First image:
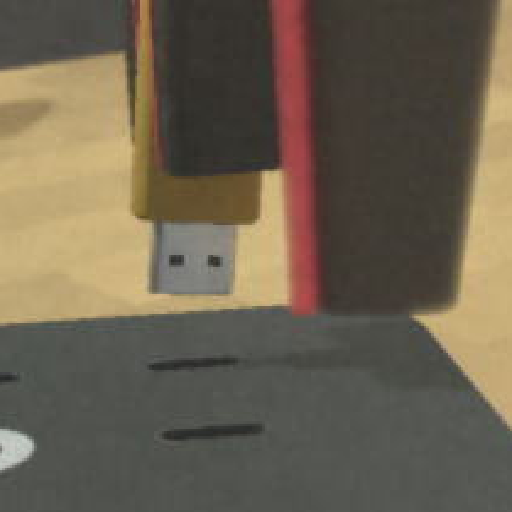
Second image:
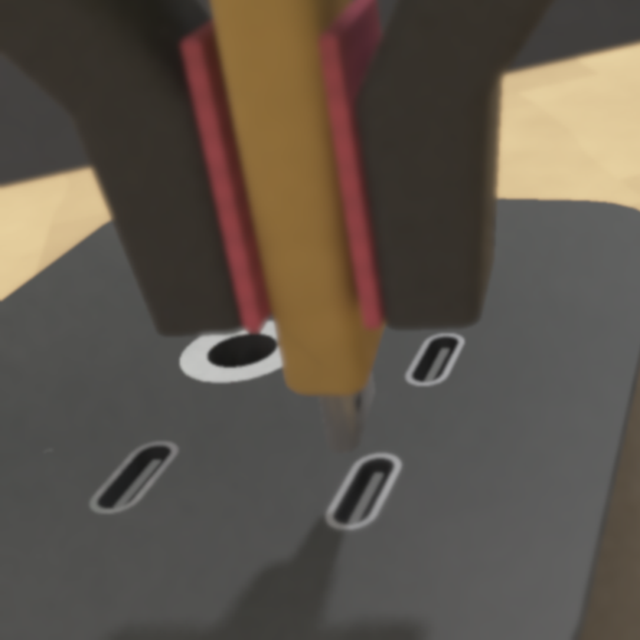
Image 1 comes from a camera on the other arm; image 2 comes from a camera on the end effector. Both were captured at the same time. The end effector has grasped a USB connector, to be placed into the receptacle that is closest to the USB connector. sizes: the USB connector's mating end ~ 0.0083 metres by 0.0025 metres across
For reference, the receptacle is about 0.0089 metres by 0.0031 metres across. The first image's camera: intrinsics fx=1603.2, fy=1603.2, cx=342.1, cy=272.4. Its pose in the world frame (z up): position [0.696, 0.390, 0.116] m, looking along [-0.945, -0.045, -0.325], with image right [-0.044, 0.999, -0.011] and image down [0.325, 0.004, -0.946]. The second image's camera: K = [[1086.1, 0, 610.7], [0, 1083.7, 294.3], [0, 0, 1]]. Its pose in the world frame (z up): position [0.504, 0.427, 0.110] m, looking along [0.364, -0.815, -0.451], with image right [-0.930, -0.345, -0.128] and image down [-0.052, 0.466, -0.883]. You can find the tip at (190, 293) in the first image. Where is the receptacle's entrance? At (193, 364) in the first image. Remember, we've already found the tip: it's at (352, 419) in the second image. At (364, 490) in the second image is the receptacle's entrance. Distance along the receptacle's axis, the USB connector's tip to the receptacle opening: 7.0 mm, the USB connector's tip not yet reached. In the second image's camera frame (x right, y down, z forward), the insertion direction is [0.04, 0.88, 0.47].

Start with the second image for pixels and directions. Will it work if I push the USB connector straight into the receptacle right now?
No. Tilt the USB connector's back end 7° to the far side, pivoting on its tip. Roll it 8° clockwise, as seen from its back end. Then slide it straight in.
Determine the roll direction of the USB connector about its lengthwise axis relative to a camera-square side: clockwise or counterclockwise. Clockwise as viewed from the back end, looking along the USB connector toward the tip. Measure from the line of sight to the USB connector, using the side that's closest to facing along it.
Clockwise
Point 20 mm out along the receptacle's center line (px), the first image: (183, 157)
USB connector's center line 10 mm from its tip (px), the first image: (196, 188)
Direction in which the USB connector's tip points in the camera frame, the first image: [-0.07, 0.99, 0.15]
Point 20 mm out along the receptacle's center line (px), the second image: (326, 272)
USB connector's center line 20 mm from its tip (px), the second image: (317, 197)
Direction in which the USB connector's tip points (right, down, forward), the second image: [-0.02, 0.82, 0.57]
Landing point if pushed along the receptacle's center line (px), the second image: (364, 490)
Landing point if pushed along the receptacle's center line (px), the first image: (194, 364)
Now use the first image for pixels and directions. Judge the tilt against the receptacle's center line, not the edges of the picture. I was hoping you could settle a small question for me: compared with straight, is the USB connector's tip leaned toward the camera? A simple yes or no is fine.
Yes
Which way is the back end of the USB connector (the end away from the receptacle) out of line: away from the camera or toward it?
Away from the camera
